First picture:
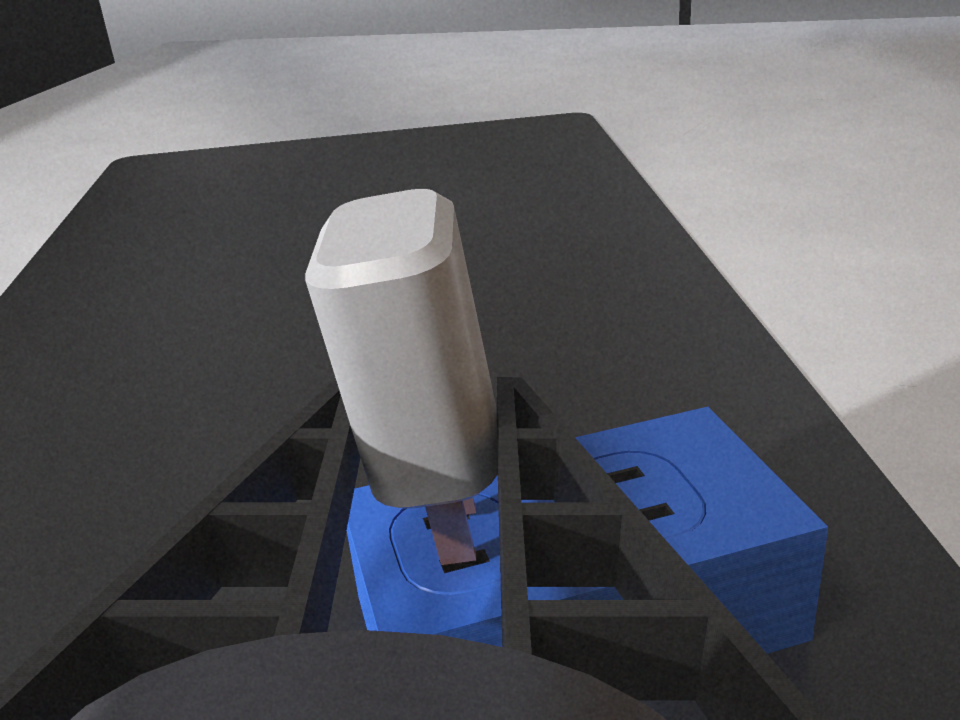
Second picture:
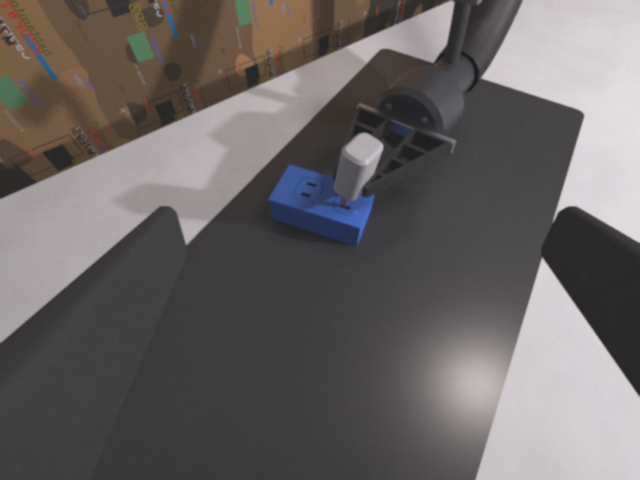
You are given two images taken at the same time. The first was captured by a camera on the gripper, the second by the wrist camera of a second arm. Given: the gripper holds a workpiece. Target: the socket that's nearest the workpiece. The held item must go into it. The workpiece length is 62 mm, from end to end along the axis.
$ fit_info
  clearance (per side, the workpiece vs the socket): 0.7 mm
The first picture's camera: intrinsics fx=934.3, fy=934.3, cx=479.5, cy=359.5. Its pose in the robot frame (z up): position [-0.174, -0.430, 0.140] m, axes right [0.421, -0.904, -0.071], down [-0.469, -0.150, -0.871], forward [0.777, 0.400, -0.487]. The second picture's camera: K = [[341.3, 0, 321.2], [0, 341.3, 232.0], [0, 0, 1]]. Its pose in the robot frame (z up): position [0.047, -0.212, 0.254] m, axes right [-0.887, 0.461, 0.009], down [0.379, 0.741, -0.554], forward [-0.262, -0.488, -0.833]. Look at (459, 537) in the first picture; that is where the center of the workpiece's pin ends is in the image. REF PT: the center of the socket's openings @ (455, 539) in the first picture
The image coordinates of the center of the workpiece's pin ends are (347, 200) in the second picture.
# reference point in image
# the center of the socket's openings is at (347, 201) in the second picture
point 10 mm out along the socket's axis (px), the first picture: (450, 495)
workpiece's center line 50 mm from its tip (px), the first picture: (398, 297)
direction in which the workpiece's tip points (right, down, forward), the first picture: [0.18, 0.84, 0.51]
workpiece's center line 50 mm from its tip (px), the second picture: (359, 159)
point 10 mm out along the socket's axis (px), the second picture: (348, 193)
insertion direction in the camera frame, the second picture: [-0.01, 0.55, 0.83]
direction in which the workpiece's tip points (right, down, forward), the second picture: [-0.12, 0.51, 0.85]
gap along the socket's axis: 1 mm
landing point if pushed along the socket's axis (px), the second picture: (347, 200)
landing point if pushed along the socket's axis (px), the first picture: (459, 539)
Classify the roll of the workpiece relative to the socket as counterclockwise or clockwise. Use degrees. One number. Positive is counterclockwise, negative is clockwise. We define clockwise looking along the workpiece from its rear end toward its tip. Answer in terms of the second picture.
-16.6
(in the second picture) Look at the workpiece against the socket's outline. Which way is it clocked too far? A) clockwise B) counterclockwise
A
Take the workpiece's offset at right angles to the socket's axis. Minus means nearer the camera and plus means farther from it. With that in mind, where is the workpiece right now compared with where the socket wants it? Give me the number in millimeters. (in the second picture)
+1 mm
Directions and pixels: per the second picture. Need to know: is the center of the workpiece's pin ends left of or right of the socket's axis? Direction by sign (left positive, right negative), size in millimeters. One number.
1
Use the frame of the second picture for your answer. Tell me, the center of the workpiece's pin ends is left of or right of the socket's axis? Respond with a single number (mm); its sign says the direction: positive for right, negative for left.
-1
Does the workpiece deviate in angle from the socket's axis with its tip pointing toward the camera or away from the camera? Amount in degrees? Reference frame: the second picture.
away, 1.6°
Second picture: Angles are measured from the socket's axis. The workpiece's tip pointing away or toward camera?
away
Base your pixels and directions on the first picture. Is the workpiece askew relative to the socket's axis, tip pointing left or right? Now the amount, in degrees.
right, 6.5°
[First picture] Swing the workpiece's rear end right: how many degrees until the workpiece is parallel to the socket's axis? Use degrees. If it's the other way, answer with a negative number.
6.5
